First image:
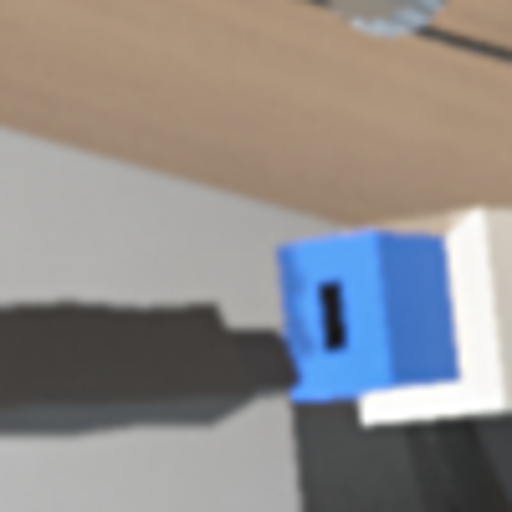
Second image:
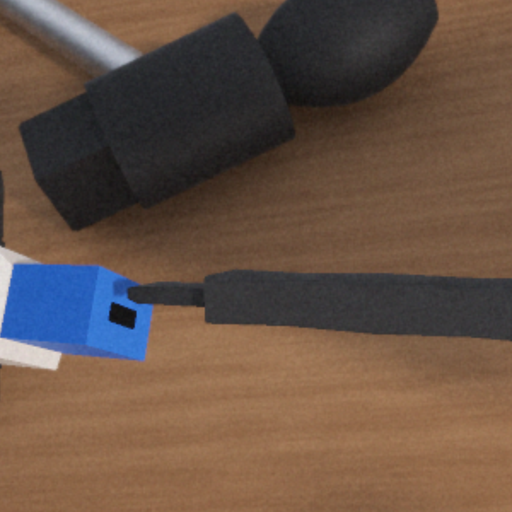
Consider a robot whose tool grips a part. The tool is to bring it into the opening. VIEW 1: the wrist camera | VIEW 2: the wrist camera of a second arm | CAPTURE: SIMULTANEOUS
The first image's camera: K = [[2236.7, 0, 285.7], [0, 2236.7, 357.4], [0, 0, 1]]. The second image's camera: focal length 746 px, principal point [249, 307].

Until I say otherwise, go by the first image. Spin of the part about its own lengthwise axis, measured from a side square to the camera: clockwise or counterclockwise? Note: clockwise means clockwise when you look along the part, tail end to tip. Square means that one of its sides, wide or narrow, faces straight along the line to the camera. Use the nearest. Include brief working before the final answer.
Across its tip, its midline runs from [280, 342] to [297, 381]
Square to the camera, that would run from [288, 340] to [290, 383]
So it's rolled about 25° counterclockwise
So: Counterclockwise
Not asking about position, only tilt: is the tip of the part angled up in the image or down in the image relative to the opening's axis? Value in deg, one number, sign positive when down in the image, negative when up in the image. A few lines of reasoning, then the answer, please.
Tip at [289, 361]
20 mm back along its center line: [77, 368]
If it were straight, that would be at [78, 368]
The difference has a component of 0.5 px down in the image
At about 20.6 px/mm, that's 0.5 / 20.6 = 0.0 mm
Its tail end leans asin(0.0 / 20) = 0° that way
So: 0
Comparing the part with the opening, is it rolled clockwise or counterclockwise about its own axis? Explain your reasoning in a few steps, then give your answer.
Across its tip, its midline runs from [280, 342] to [297, 381]
Matched to the opening, that would run from [287, 340] to [291, 383]
So it's rolled about 20° counterclockwise
So: Counterclockwise
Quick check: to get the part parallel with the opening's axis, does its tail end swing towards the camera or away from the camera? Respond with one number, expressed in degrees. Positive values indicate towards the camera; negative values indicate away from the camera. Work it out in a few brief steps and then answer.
If it were straight, the part would be seen about 31° from end-on
It's seen about 31° from end-on
Its tail end leans 31 - 31 = 0°
So: 0
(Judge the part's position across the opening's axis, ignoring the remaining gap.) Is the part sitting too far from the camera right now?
Yes
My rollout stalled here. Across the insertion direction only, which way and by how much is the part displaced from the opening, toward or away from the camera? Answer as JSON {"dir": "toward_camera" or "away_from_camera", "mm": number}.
{"dir": "away_from_camera", "mm": 1.4}
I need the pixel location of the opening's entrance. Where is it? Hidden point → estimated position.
[332, 316]
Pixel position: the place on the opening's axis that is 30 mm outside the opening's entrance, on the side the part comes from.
[4, 315]
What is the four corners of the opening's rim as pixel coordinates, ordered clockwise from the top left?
[316, 282], [342, 278], [349, 350], [323, 353]
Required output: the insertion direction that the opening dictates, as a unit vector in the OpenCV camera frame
[0.51, -0.01, 0.86]
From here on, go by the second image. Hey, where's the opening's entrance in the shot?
[122, 316]
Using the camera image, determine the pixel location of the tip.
[135, 291]
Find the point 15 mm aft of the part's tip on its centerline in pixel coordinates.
[306, 299]
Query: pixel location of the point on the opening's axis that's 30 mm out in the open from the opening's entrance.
[484, 338]
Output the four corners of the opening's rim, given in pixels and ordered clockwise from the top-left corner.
[111, 301], [137, 311], [134, 330], [107, 321]
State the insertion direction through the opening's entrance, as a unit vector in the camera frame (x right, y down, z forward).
[-0.91, -0.05, 0.42]
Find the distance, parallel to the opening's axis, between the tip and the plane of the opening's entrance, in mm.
2.5 mm
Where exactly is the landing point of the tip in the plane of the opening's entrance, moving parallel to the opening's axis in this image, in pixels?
[110, 290]
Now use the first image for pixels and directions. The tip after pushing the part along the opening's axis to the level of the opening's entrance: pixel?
[311, 361]
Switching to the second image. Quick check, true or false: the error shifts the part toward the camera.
True
